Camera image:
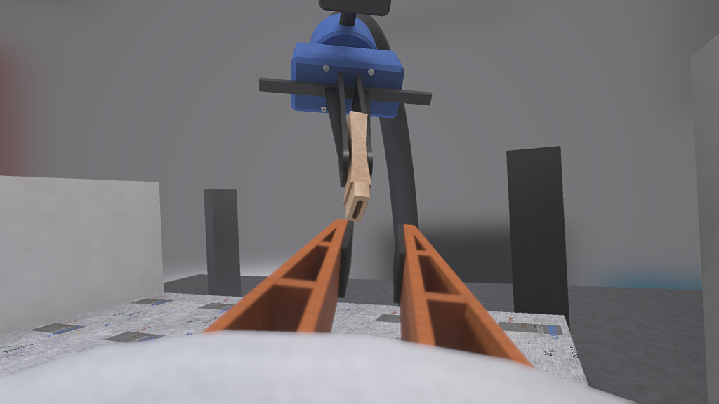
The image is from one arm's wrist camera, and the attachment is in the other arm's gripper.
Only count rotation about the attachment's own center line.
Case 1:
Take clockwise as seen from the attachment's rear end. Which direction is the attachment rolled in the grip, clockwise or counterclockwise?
counterclockwise
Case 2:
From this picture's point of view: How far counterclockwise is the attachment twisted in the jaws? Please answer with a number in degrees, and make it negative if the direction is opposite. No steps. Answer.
-6.9
